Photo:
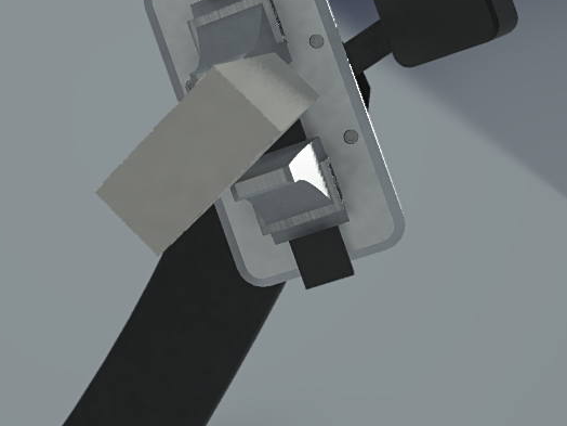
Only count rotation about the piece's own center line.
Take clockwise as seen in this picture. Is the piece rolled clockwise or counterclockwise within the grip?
Counterclockwise
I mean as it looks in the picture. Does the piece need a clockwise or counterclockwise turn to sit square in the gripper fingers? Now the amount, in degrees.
26 degrees clockwise
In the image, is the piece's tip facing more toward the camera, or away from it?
Toward
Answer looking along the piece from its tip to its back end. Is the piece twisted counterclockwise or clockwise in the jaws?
Counterclockwise
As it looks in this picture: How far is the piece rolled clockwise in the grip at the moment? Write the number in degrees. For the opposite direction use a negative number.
-26
